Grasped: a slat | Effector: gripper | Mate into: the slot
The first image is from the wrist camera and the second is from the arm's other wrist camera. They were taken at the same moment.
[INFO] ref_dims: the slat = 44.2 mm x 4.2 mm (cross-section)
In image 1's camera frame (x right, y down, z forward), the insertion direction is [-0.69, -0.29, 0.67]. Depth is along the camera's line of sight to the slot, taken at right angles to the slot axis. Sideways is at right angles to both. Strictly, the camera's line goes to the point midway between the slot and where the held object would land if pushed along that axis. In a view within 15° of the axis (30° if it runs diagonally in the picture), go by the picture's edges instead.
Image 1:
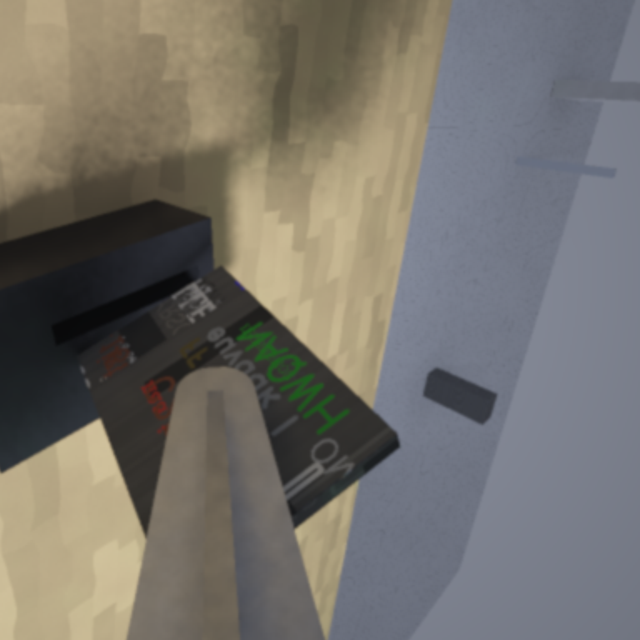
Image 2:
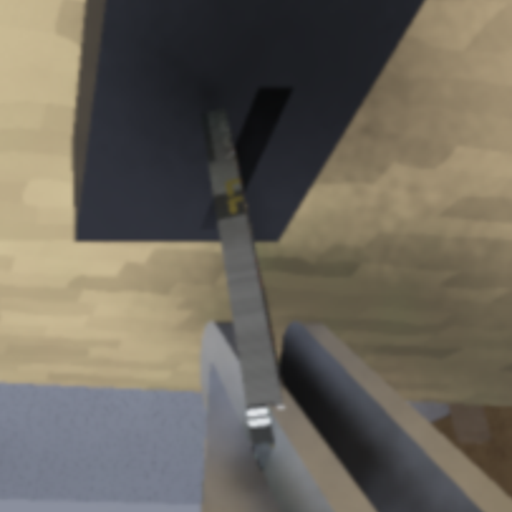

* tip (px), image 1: (154, 314)
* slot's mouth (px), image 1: (133, 302)
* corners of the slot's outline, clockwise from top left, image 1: (51, 325), (198, 265), (199, 283), (55, 346)
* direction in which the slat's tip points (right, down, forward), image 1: [-0.46, -0.43, 0.78]
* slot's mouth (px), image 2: (240, 168)
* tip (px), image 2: (234, 202)
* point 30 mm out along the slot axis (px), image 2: (262, 306)
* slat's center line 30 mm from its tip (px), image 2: (255, 319)
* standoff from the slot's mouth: 7.0 mm
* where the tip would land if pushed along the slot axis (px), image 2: (229, 172)
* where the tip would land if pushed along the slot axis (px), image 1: (139, 305)

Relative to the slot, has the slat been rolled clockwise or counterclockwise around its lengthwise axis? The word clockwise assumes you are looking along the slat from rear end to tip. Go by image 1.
counterclockwise

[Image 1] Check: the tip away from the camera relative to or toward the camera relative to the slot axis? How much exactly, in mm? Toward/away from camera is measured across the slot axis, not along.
away, 2.4 mm

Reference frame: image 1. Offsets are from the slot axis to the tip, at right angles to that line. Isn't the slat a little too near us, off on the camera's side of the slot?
No

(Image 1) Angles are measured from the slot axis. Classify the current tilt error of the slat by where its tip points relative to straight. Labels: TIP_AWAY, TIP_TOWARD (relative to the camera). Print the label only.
TIP_AWAY

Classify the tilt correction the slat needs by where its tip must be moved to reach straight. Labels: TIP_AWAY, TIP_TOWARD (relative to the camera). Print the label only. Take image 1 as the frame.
TIP_TOWARD

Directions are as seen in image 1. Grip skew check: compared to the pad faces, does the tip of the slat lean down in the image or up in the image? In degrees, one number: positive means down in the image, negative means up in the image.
-4

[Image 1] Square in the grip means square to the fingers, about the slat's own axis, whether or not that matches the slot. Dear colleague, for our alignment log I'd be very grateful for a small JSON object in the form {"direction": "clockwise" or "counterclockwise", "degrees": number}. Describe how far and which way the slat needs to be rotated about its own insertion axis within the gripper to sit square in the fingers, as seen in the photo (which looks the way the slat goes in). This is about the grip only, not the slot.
{"direction": "clockwise", "degrees": 21}

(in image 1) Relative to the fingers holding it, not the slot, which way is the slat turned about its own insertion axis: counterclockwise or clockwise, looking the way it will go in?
Counterclockwise
